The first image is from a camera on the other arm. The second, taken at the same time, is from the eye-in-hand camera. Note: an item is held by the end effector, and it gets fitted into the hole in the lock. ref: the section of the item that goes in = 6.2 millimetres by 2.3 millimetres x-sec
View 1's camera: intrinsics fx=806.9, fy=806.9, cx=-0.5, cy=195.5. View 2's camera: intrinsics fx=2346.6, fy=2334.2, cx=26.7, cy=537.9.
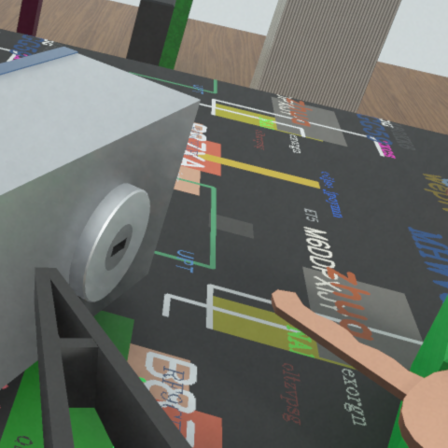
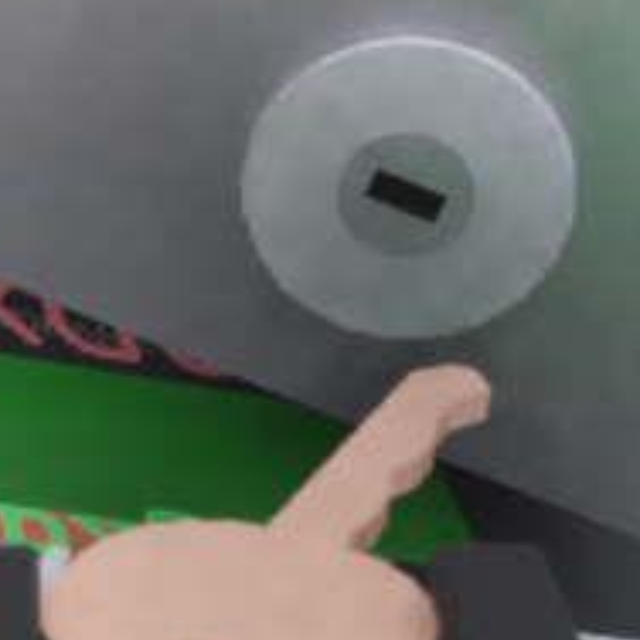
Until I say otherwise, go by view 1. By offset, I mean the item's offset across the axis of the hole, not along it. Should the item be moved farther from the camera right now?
No
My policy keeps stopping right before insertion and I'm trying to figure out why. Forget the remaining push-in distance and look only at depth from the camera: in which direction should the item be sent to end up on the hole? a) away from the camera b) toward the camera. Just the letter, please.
b
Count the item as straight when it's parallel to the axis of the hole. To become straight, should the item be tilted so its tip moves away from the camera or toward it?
It should be tilted so its tip moves toward the camera.
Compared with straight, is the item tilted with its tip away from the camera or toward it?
It's tilted with its tip away from the camera.
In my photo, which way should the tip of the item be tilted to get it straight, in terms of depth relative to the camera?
Toward the camera
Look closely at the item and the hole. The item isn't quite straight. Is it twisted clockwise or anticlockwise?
anticlockwise
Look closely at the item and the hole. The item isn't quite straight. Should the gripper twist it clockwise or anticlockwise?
clockwise
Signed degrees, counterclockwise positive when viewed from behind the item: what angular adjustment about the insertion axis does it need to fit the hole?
-19
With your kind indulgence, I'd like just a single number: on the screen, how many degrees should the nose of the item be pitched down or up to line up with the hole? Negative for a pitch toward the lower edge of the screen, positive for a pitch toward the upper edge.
-8°
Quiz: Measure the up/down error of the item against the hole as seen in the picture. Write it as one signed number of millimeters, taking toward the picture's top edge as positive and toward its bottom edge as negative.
+5.7 mm
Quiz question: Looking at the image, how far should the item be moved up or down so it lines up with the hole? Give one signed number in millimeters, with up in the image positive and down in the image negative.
-5.7 mm
